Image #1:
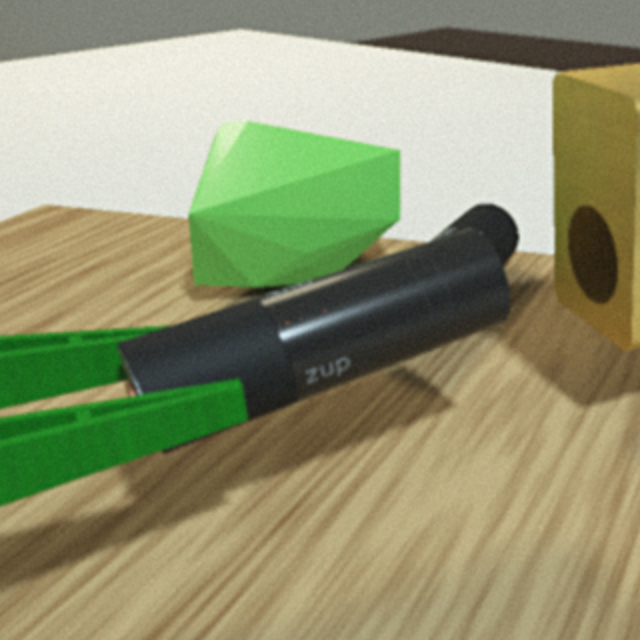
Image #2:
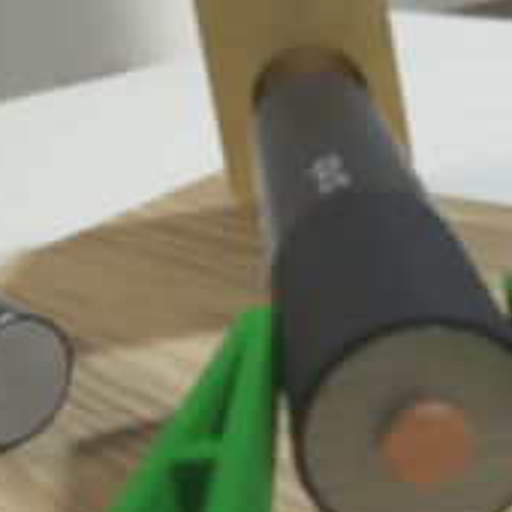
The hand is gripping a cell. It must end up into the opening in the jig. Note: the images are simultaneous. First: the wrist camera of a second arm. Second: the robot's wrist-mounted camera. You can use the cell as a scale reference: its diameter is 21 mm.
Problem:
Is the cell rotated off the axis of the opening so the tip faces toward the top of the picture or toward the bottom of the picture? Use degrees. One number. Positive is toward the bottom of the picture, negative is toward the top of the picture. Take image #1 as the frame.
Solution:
-7

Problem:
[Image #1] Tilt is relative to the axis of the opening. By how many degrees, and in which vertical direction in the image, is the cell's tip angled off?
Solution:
7° up

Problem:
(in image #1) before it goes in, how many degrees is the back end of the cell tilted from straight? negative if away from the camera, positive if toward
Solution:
+3°

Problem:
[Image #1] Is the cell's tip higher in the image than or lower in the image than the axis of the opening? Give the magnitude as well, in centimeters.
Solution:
Higher, 0.01 cm
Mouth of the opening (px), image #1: (592, 255)
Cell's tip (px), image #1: (485, 276)
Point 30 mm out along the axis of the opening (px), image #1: (466, 281)
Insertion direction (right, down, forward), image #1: [0.88, -0.22, 0.42]
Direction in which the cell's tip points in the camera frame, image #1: [0.83, -0.35, 0.44]
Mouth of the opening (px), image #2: (310, 102)
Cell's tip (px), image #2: (316, 135)
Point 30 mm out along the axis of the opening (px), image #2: (312, 146)
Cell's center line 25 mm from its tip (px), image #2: (339, 201)
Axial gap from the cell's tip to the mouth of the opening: 2.60 cm
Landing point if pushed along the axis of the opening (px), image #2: (314, 98)
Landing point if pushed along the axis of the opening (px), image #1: (593, 254)

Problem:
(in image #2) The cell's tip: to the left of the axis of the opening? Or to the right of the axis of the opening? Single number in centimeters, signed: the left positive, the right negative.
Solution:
-0.07
